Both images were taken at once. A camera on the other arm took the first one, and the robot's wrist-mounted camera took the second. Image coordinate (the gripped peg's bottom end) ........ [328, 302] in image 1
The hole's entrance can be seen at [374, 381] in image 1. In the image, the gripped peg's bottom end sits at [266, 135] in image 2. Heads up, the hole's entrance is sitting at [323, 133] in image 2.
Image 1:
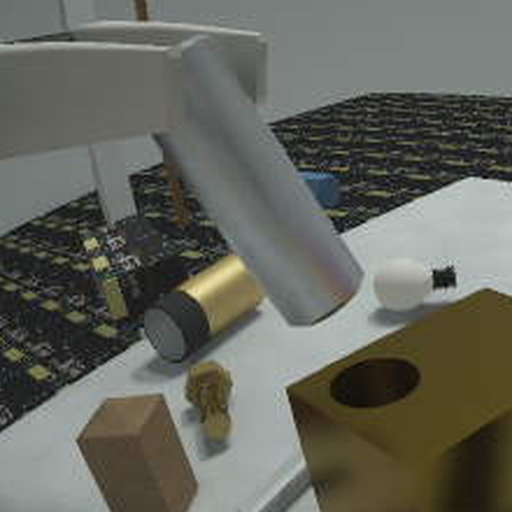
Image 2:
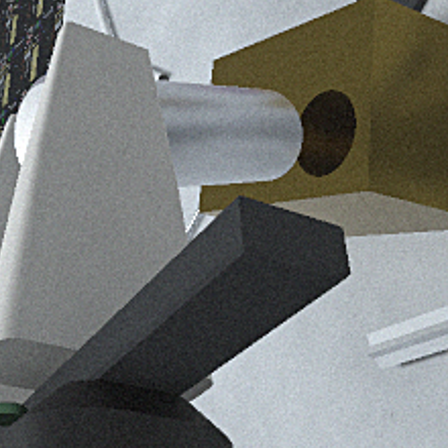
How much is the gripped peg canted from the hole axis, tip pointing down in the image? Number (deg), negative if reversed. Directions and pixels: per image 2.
-8
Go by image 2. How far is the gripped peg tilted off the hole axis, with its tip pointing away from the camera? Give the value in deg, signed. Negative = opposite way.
22
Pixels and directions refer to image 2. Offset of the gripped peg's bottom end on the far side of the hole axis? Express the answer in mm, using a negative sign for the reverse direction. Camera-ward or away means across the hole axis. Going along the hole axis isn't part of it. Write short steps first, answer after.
Image 2: tip at [266, 135], hole at [323, 133]
Image 1: tip at [328, 302], hole at [374, 381]
Let g be the gap along the axis, d the offset away from image 2's camera, and s the offset downward in image 2
s ≈ 4.9 mm
In image 2 it looks 14.0 mm out along the axis: 0.77 g + 0.64 d - 0.01 s = 14.0
In image 1 it looks -8.3 mm across the axis (right is positive): 0.97 d - 0.22 s = -8.3
Solving: g = 24.4 mm, d = -7.4 mm
Answer: -7.4
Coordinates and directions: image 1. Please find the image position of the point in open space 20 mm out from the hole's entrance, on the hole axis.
[363, 317]
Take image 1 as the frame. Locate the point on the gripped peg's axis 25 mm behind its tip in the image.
[275, 225]
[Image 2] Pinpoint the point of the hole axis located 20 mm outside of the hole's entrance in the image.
[269, 116]
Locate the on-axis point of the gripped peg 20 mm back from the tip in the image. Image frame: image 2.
[221, 134]
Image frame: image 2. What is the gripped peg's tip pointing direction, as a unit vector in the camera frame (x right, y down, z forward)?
[0.65, 0.04, 0.76]
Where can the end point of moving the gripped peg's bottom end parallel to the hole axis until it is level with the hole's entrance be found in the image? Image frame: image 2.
[335, 154]
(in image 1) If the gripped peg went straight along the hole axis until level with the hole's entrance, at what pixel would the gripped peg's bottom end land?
[344, 381]
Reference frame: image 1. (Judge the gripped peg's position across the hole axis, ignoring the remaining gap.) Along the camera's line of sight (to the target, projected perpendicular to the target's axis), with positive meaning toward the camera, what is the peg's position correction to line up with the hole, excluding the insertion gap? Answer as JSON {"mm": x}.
{"mm": 3.3}
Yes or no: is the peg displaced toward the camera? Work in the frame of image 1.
No
